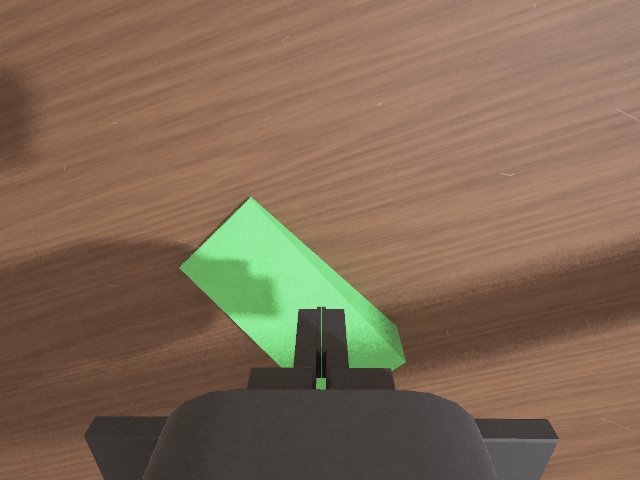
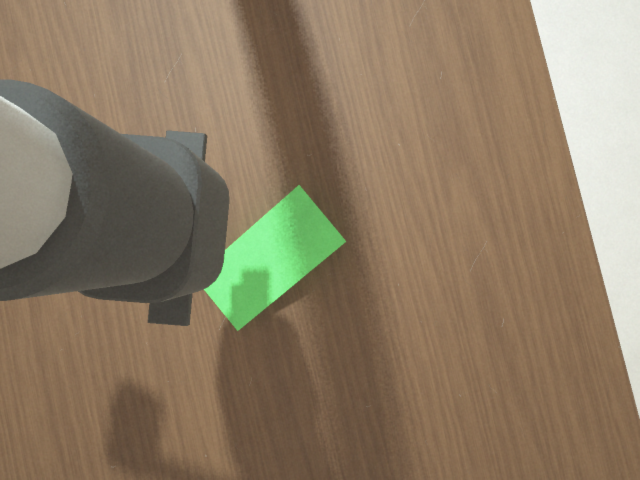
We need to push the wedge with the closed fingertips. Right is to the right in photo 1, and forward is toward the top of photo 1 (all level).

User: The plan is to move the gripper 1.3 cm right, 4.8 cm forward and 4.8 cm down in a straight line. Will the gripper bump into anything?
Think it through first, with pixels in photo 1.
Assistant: Path of the gripper's tip: [321, 319] to [352, 155]
Height above the table: 6.6 cm to 1.8 cm
Nothing is in the way.
Answer: No
